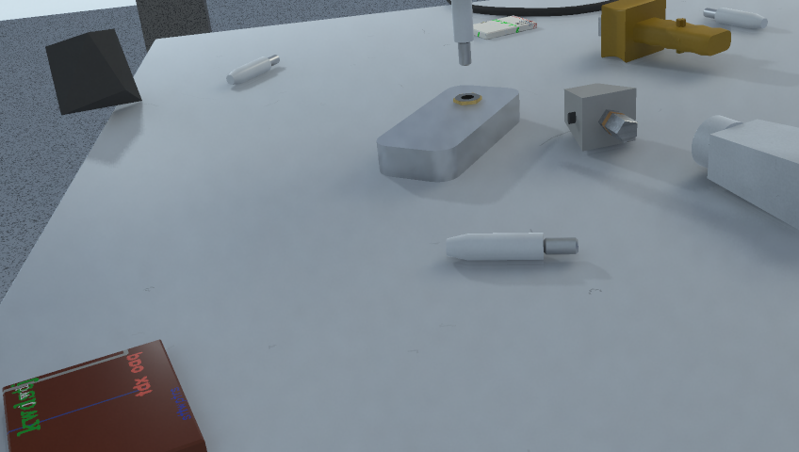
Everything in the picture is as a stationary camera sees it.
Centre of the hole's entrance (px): (467, 97)
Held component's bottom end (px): (465, 64)
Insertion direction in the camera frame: [0.09, 0.90, 0.43]
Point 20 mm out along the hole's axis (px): (464, 53)
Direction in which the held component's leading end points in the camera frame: [0.09, 0.90, 0.43]
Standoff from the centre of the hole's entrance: 14.9 mm
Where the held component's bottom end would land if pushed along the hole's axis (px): (467, 97)
